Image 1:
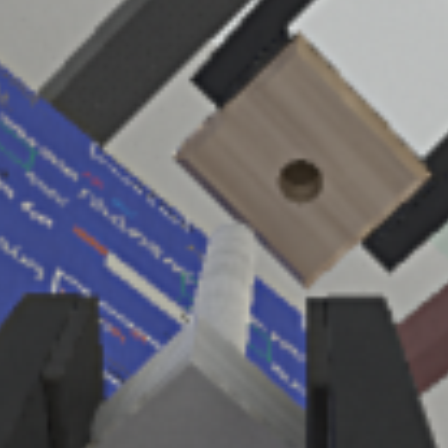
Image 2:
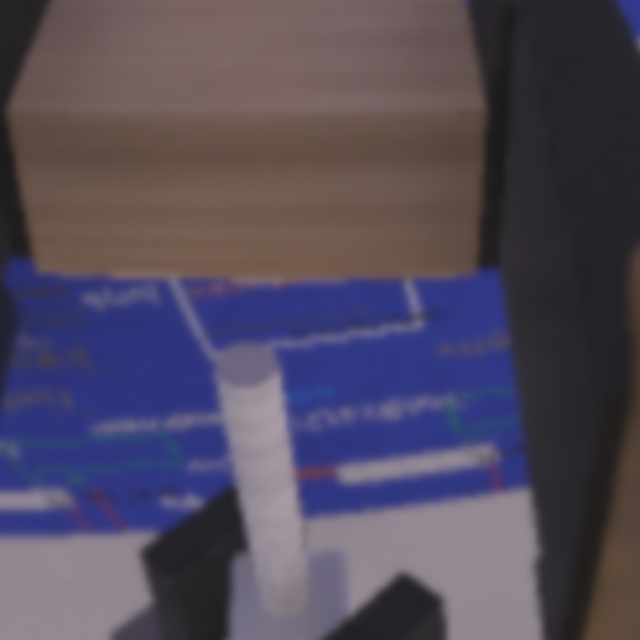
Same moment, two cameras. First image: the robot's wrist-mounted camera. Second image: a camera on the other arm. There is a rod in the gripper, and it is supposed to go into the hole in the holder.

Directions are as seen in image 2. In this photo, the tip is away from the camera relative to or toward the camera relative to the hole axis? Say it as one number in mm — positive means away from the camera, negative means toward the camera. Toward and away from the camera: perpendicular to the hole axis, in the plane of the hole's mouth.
8
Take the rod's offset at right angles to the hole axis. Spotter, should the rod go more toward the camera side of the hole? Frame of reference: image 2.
Yes
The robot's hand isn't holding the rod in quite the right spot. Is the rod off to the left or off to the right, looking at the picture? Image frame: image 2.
It's off to the left.
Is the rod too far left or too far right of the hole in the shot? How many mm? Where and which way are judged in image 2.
Left, 4 mm
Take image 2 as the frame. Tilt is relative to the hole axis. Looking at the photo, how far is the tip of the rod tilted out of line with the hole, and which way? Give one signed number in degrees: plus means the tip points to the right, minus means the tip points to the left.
-3°
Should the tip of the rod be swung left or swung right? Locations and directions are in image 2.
It should be swung right.
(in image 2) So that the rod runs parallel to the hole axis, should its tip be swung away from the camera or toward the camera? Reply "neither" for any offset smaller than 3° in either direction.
neither
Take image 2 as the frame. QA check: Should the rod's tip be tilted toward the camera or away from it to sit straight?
The tip should be tilted 2° away from the camera.
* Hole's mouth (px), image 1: [300, 181]
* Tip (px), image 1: [233, 245]
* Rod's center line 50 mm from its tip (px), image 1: [199, 436]
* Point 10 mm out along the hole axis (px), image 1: [300, 196]
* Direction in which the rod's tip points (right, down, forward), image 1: [-0.01, -0.33, 0.94]
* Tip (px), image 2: [246, 365]
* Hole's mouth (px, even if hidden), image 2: [281, 164]
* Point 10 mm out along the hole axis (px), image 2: [286, 256]
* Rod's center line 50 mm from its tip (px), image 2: [289, 610]
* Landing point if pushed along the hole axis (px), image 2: [226, 113]
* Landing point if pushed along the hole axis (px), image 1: [245, 190]
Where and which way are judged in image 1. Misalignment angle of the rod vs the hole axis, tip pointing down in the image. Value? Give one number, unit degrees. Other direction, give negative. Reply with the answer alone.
-3
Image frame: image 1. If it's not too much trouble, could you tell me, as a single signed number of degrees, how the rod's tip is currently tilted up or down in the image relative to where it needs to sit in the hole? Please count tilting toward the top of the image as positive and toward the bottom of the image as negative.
+3°
